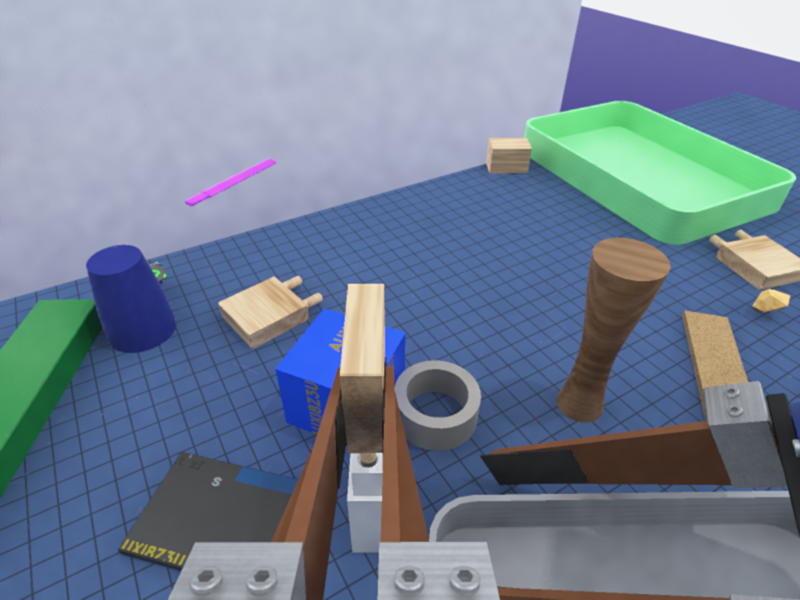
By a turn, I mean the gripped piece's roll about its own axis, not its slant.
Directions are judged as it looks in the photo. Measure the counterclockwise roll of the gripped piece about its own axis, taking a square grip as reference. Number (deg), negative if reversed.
0
